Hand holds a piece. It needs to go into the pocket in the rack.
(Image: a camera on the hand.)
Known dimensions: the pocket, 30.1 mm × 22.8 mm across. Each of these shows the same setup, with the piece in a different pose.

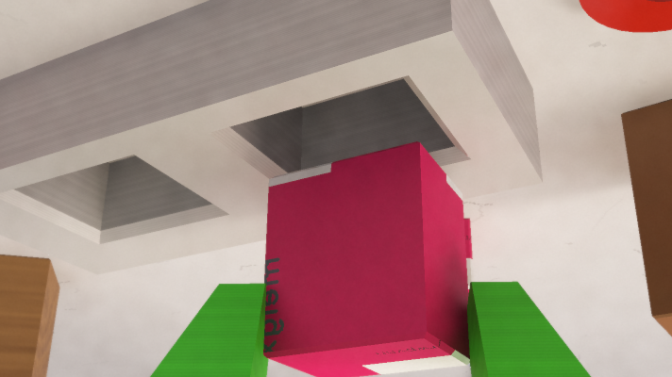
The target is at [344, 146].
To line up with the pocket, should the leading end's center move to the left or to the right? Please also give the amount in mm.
3.9 mm left

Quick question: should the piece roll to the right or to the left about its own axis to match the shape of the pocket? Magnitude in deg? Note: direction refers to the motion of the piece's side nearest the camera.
0°
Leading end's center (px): [367, 182]

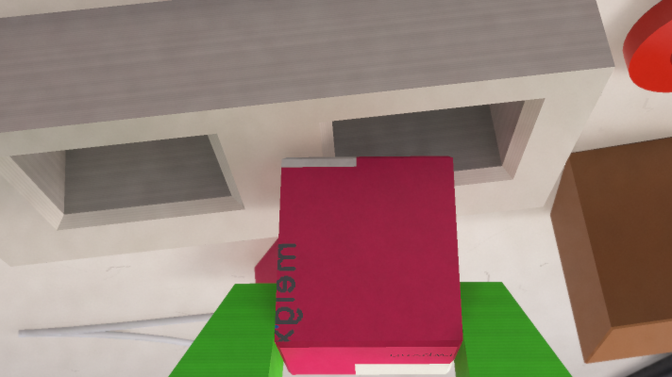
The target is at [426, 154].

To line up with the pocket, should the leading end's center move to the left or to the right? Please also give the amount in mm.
10.5 mm right

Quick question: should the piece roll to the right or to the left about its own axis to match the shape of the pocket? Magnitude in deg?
0°
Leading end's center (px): [367, 182]

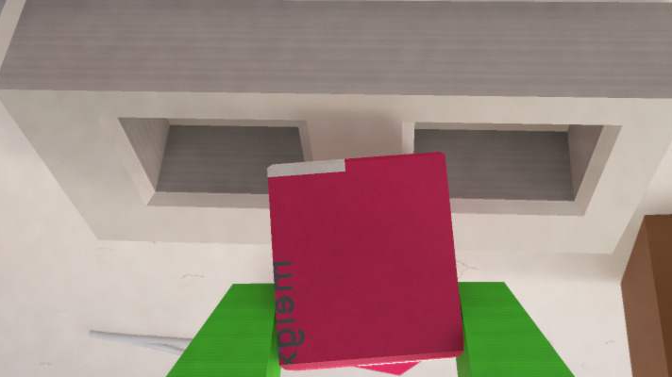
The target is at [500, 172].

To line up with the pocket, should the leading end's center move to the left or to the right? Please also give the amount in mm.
24.1 mm right

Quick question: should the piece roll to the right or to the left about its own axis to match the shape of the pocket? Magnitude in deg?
2° left
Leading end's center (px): [356, 174]

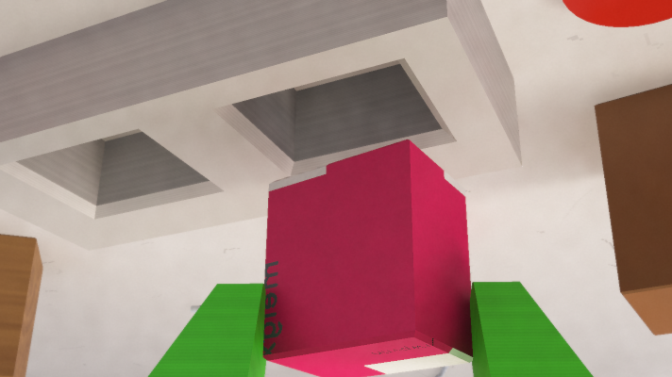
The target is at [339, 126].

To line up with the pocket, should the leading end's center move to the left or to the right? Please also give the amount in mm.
4.9 mm left

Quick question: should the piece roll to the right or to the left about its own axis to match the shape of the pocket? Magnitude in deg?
9° right
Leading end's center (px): [367, 182]

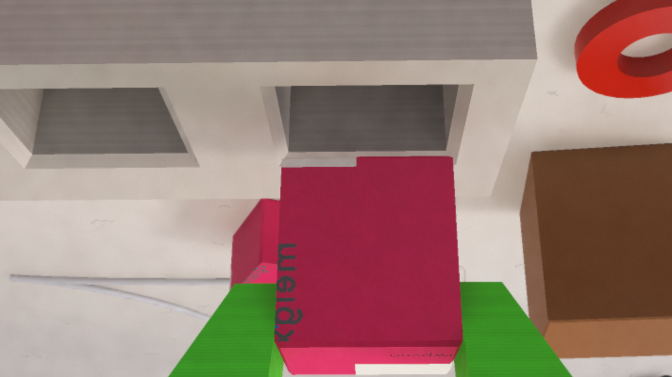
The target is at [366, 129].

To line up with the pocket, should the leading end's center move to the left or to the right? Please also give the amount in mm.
0.0 mm

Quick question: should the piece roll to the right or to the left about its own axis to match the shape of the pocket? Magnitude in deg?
0°
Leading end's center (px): [367, 182]
